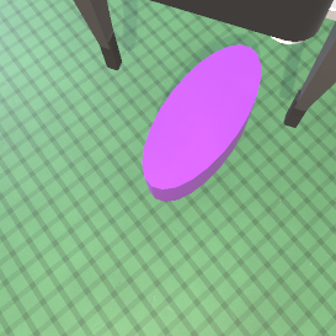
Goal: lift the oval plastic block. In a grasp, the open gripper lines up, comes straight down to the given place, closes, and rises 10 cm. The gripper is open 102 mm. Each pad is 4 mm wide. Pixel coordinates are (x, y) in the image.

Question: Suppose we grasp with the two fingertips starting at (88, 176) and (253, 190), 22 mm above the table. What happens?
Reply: It slips out as the fingers close.
